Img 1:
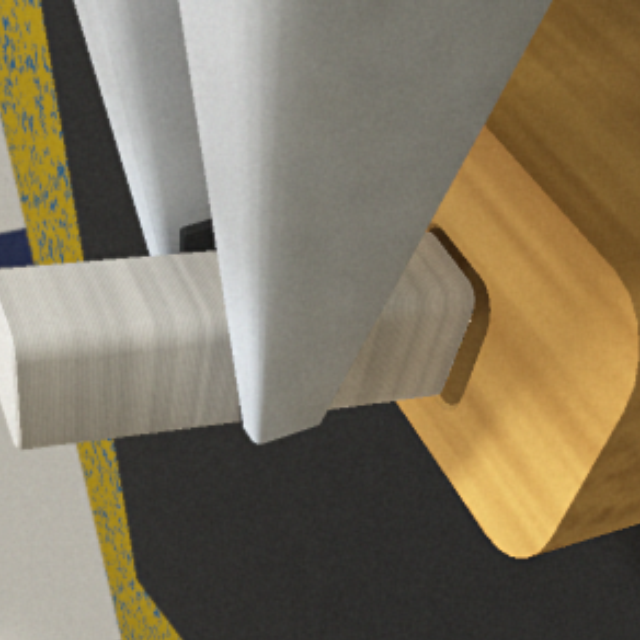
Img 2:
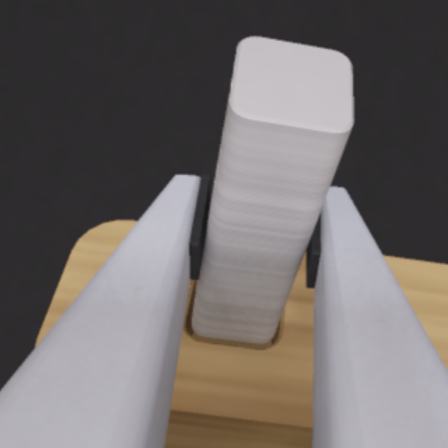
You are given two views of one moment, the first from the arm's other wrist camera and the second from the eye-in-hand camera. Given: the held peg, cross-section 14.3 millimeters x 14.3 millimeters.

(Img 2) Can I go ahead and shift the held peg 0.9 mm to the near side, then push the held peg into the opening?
Not yet. That move goes the wrong way. Tilt the held peg's rear end 4 degrees left and 5 degrees to the far side, pivoting on its tip. Twist it 3 degrees clockwise, as seen from its rear end. Move the held peg 0.9 mm to the far side. Then slide it straight in.
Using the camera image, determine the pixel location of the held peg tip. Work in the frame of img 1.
(434, 315)
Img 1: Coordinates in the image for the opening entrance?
(439, 320)
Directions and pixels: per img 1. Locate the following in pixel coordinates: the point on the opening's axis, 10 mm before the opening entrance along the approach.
(366, 337)
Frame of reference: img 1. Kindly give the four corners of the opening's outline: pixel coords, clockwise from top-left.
(426, 215), (494, 301), (451, 418), (393, 335)
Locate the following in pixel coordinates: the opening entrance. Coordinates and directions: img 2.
(236, 302)
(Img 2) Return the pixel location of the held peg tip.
(235, 303)
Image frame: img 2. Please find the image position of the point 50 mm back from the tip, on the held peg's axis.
(289, 100)
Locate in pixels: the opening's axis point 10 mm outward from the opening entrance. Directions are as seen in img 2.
(240, 268)
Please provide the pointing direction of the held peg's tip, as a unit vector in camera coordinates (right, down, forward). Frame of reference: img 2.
[-0.20, 0.65, 0.74]
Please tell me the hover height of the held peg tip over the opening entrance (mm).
1.1 mm
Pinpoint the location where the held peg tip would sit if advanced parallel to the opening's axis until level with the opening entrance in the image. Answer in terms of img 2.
(235, 306)
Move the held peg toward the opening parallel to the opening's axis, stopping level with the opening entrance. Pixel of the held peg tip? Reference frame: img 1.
(441, 314)
